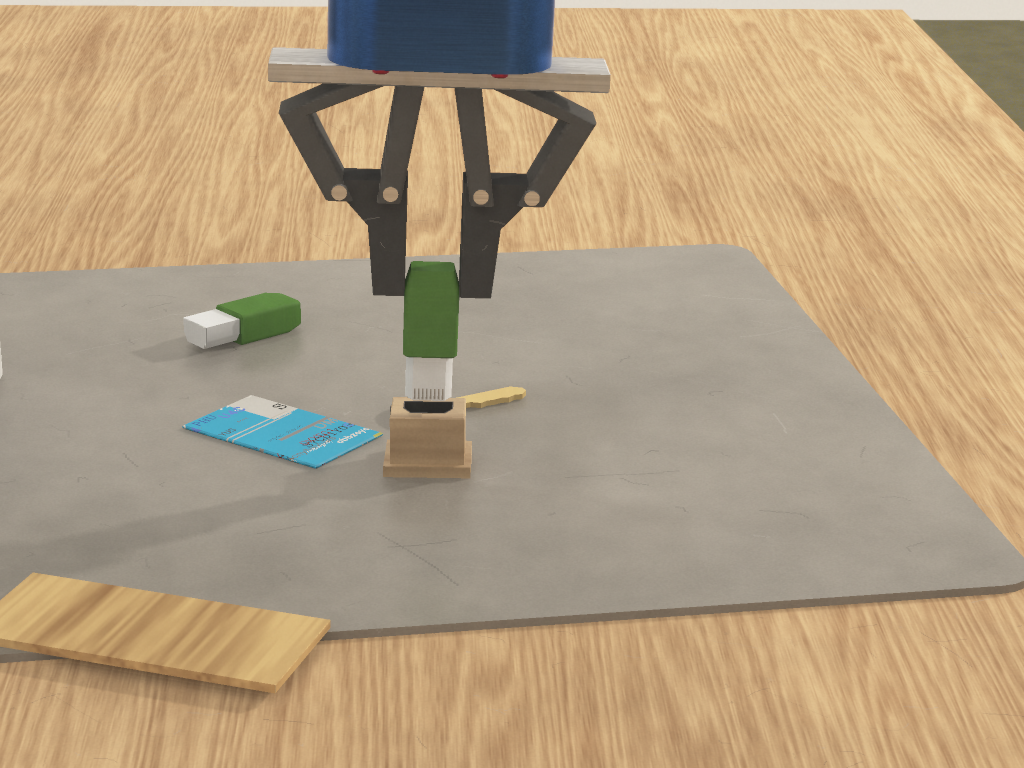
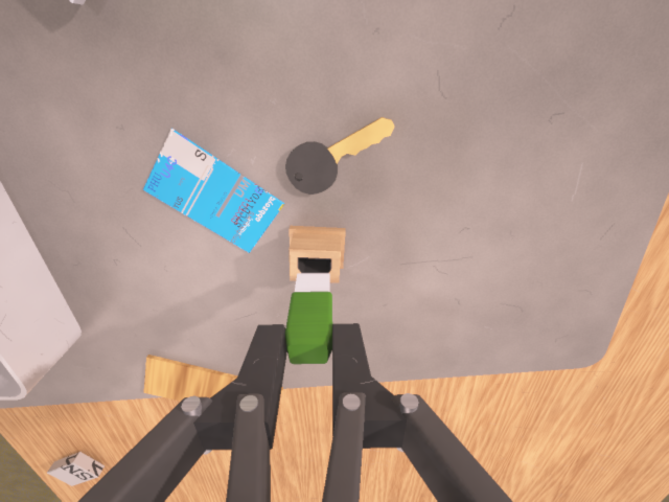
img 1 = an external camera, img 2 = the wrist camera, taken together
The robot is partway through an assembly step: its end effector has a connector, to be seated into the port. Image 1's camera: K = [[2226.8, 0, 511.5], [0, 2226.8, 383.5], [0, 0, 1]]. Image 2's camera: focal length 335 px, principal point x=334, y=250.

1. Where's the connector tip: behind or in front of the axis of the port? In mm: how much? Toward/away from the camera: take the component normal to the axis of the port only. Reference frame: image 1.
in front, 3.9 mm
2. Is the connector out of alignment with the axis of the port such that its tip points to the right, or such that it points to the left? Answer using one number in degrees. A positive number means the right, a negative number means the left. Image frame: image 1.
-2
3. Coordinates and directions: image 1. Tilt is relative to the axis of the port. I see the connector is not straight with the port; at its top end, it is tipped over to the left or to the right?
It is tipped to the right.
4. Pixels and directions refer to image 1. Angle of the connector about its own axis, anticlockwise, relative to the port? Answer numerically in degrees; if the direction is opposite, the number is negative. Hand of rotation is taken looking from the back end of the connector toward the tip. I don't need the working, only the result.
+3
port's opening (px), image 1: x=428, y=407
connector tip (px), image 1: x=428, y=395
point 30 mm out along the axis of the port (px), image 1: x=428, y=316
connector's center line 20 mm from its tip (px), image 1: x=430, y=334
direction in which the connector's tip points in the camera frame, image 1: [-0.05, 0.93, 0.36]
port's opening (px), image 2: x=314, y=267
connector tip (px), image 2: x=313, y=281
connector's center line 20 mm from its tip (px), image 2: x=311, y=311
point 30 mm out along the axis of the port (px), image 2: x=308, y=311
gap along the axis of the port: 5.4 mm
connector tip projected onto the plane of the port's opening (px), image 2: x=314, y=274
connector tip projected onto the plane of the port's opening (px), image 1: x=428, y=412
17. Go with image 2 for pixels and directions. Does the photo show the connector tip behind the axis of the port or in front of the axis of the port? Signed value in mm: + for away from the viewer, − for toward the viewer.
+3.9
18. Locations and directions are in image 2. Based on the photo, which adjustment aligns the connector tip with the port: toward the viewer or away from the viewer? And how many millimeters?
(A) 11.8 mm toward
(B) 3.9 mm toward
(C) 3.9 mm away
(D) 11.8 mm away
B
